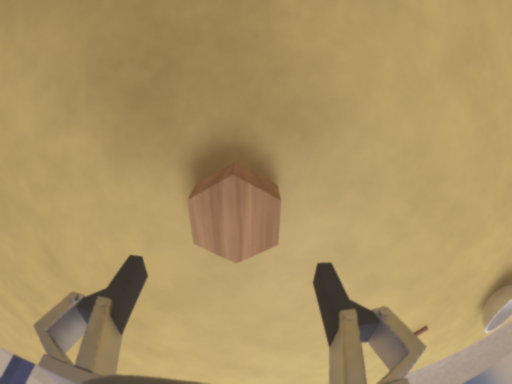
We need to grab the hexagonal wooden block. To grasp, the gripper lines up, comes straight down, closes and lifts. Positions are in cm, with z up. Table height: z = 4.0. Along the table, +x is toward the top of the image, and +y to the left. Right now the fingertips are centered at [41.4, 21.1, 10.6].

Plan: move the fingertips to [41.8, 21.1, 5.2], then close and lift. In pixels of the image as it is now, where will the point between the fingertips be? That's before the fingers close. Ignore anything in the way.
[235, 210]

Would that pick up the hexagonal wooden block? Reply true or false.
true

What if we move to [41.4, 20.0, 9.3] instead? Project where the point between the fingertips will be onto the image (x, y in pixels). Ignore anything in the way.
[252, 255]
